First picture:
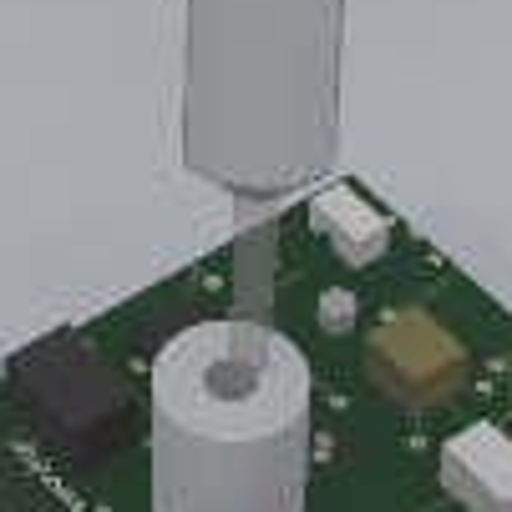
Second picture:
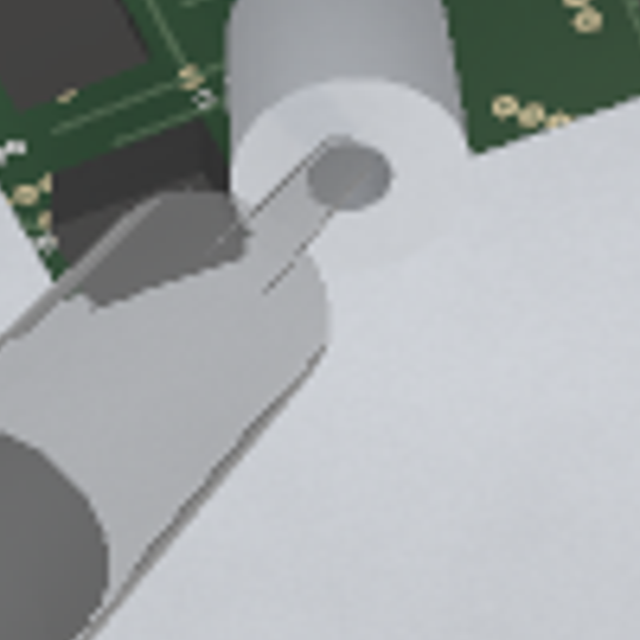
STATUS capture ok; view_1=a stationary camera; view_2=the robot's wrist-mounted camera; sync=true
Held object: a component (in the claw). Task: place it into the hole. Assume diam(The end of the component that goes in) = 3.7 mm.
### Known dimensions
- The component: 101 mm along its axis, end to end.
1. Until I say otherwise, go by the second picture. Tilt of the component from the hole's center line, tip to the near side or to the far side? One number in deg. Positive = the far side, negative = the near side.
11
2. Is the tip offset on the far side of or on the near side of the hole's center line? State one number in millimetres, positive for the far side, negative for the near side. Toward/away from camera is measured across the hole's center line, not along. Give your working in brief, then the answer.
The second picture: tip at (343, 159), hole at (349, 177)
The first picture: tip at (249, 366), hole at (230, 379)
Let g be the gap along the axis, d the offset away from the second picture's camera, and s the offset to the right in the second picture
s ≈ -0.2 mm
In the second picture it looks -1.0 mm out along the axis: 0.54 g + 0.84 d = -1.0
In the first picture it looks 1.2 mm out along the axis: 0.64 g - 0.3 d - 0.71 s = 1.2
Solving: g = 0.8 mm, d = -1.7 mm
Answer: -1.7
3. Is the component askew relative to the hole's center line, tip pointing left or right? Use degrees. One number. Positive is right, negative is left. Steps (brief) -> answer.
Tip at (343, 159)
30 mm back along its center line: (114, 405)
If it were straight, that would be at (377, 509)
The difference has a component of 250.7 px left
At about 22.35 px/mm, that's 250.7 / 22.35 = 11.2 mm
Its tail end leans asin(11.2 / 30) = 22° that way, so its tip points right
Answer: 22
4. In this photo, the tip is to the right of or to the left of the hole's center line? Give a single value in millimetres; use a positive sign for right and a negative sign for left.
-0.2
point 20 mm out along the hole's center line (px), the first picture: (235, 215)
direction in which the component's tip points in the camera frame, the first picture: [0.01, 0.94, 0.34]
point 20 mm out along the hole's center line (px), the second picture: (371, 394)
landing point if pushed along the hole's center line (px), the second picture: (342, 152)
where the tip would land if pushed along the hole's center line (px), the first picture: (249, 372)
